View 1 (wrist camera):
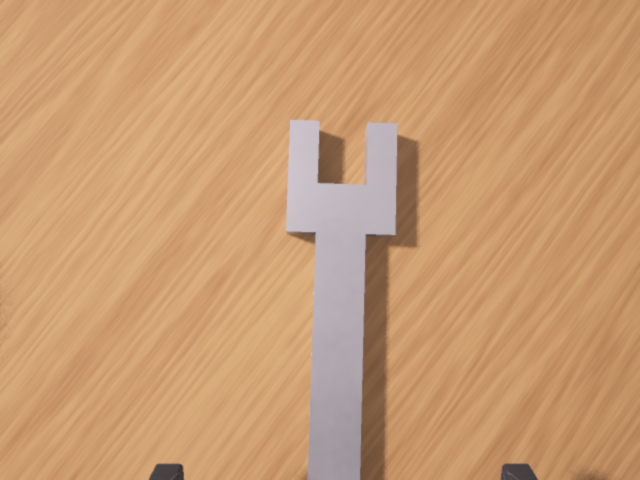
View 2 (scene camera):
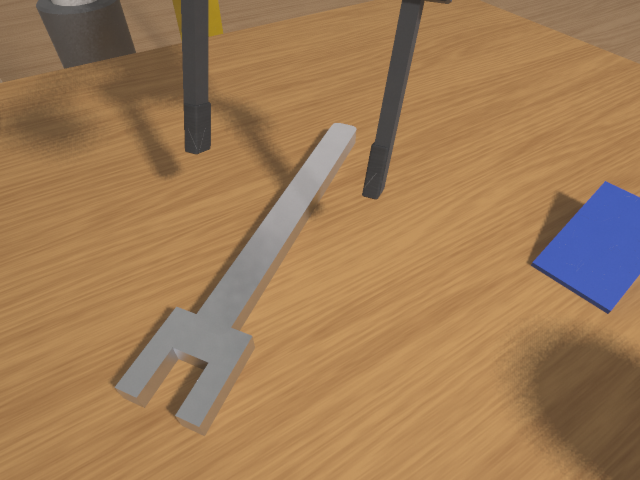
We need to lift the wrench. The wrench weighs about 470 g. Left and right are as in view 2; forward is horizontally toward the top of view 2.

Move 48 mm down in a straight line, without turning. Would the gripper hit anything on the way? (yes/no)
yes
